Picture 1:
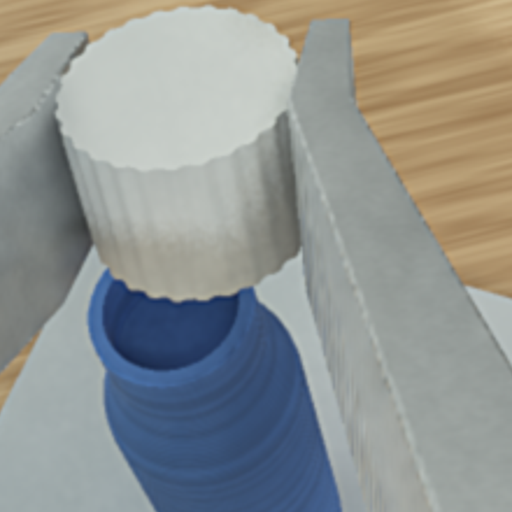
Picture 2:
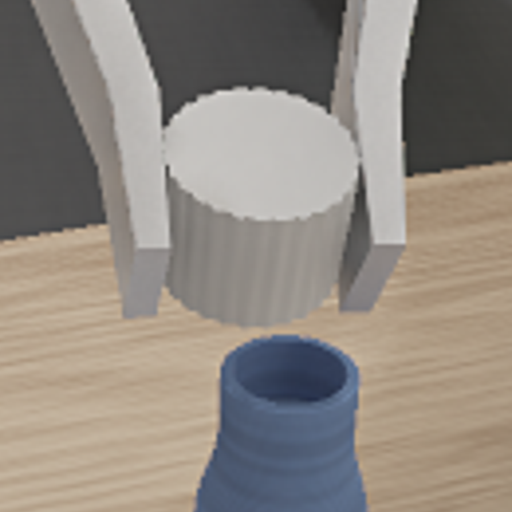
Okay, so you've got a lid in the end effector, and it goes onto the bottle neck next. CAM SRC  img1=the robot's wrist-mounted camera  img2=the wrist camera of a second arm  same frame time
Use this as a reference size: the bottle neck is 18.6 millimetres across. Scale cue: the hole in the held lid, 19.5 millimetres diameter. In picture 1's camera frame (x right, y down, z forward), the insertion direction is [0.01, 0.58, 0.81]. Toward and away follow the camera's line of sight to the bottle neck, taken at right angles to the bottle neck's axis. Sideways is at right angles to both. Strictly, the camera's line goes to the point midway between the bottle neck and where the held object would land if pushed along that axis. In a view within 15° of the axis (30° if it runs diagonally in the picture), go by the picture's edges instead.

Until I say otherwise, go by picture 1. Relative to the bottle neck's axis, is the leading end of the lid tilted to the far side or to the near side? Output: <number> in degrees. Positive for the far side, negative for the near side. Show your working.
If it were straight, the lid would be seen about 29° from end-on
It's seen about 45° from end-on
Its tail end leans 45 - 29 = 16° to the far side, so its leading end points to the near side
Answer: -16
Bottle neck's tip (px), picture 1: (170, 306)
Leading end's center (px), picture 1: (207, 212)
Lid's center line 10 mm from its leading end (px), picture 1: (191, 143)
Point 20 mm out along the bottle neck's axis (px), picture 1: (135, 223)
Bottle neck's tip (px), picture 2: (290, 371)
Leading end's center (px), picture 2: (245, 259)
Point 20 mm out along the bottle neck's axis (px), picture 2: (298, 238)
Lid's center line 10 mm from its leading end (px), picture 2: (254, 200)
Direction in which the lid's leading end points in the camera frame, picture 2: [-0.06, 0.64, 0.77]
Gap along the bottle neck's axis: 18.3 mm
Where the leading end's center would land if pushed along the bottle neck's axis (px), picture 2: (240, 381)
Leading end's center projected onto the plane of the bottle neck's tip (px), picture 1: (233, 289)
